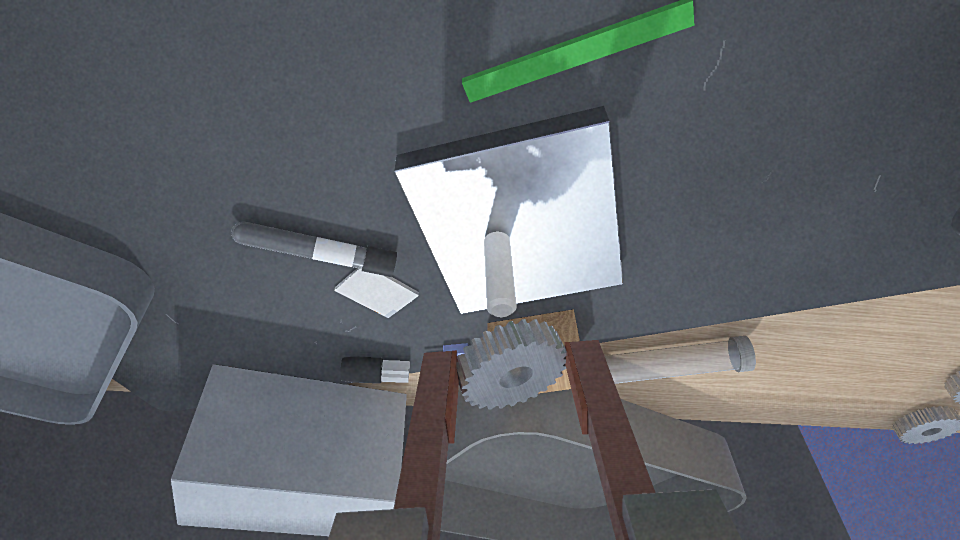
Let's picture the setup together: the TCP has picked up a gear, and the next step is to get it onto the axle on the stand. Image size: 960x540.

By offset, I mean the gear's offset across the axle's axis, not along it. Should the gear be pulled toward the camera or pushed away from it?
pulled
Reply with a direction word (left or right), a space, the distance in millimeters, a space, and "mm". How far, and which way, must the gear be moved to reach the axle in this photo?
left 1 mm
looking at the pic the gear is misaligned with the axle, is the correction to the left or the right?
to the left
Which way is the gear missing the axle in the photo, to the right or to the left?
It's missing it to the right.
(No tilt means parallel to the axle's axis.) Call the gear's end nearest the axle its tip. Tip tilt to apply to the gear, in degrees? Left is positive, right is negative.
-15°
